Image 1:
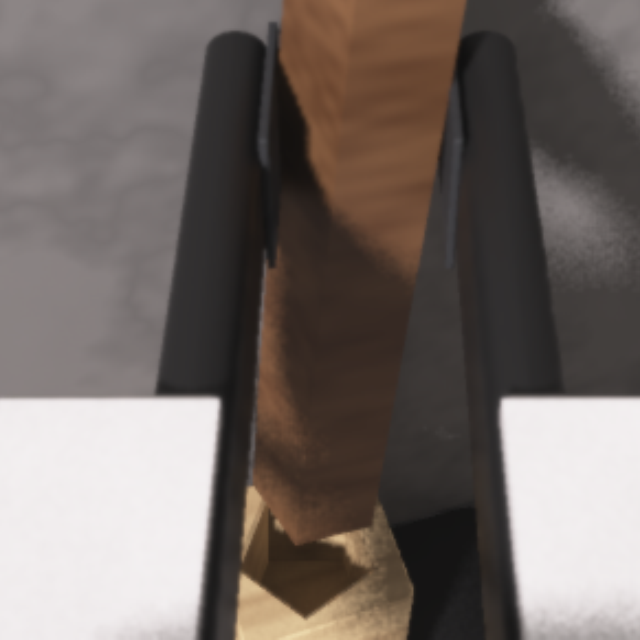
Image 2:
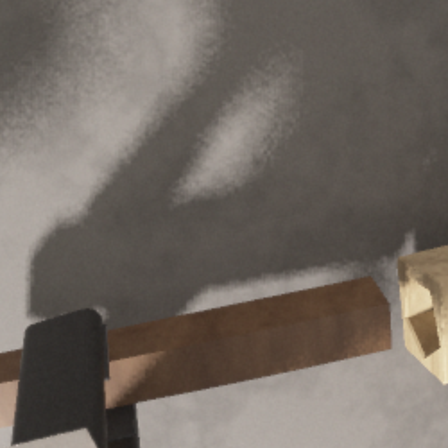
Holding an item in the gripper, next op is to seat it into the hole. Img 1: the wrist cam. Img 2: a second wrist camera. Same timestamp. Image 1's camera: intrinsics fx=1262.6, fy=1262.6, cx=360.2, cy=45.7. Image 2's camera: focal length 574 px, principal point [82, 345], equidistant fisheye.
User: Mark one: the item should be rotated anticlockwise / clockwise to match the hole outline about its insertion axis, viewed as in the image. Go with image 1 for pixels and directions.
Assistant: anticlockwise

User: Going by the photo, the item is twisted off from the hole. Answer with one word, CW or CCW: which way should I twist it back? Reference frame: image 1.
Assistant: CCW

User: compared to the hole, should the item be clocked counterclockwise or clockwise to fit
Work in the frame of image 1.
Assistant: counterclockwise

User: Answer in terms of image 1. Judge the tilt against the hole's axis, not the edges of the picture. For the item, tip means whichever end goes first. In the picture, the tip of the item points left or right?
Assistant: left

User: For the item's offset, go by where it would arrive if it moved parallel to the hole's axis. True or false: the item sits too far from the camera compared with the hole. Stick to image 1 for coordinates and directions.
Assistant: True

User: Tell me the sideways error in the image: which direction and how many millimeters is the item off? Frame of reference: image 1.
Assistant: Right, 1 mm

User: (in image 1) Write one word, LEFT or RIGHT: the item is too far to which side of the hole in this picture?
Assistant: RIGHT
